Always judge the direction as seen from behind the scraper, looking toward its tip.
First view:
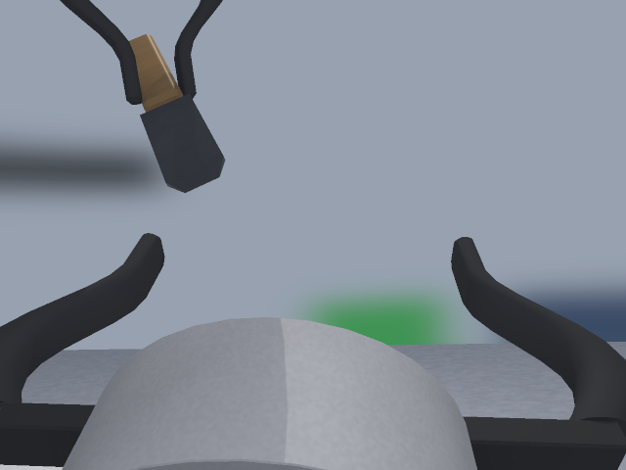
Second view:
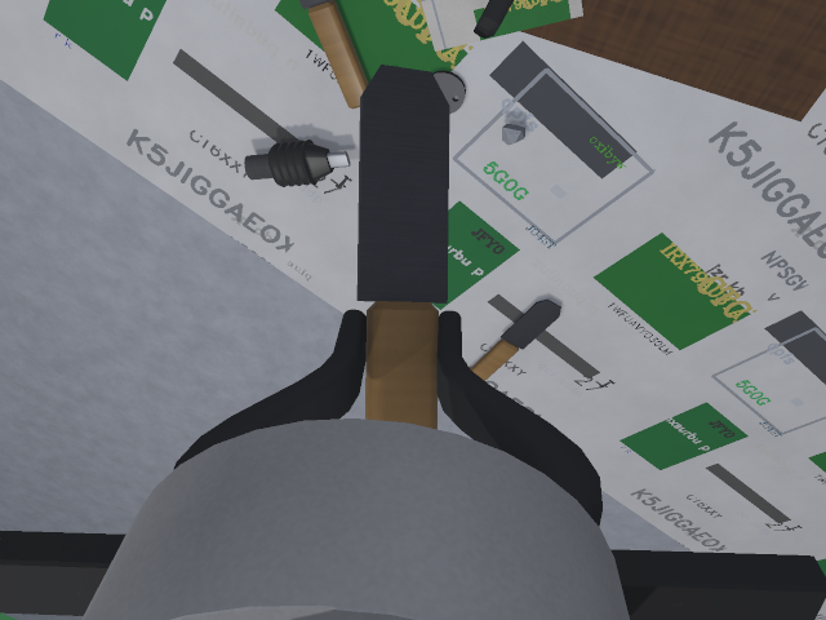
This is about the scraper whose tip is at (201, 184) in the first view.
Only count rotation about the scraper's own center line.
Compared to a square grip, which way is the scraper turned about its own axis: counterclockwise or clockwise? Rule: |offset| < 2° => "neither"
Clockwise
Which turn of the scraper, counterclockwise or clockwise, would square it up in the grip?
Counterclockwise
